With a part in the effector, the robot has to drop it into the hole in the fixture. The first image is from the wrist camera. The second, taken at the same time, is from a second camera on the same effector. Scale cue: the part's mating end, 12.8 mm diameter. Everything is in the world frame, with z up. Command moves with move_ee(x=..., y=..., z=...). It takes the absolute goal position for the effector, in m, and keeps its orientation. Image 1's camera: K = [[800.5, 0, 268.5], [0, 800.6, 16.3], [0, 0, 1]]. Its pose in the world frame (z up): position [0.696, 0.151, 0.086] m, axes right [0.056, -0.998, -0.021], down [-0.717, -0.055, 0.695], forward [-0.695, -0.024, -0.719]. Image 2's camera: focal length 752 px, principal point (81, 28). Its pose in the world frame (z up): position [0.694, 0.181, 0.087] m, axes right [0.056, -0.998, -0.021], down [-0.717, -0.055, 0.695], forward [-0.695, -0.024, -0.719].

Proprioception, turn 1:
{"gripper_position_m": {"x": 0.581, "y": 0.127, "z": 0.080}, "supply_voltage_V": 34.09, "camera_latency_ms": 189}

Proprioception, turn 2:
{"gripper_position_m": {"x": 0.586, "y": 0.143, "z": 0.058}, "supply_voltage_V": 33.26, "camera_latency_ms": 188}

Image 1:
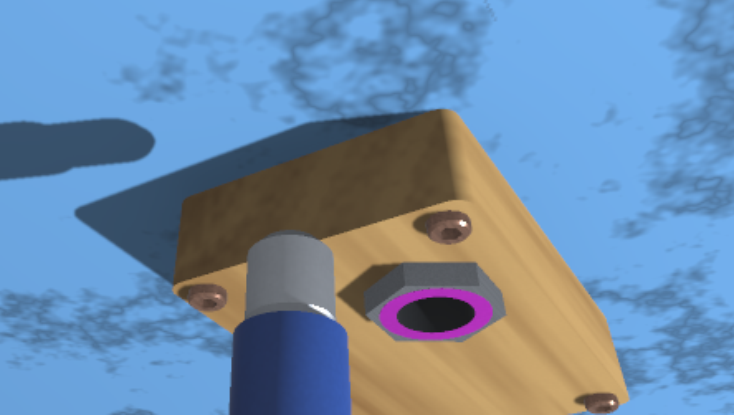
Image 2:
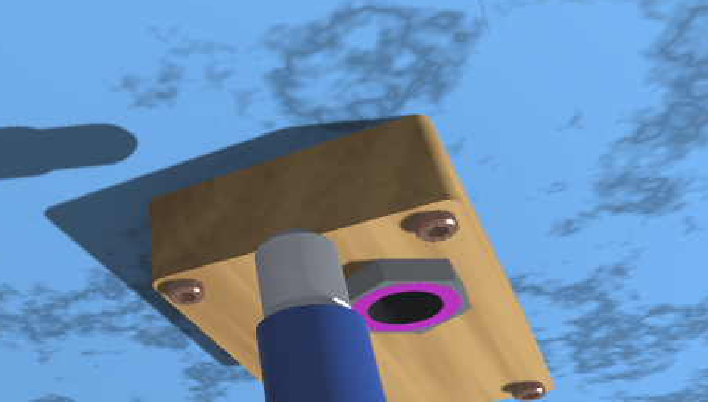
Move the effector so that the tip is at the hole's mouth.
move_ee(x=0.563, y=0.116, z=0.057)
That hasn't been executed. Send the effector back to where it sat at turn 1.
move_ee(x=0.581, y=0.127, z=0.080)
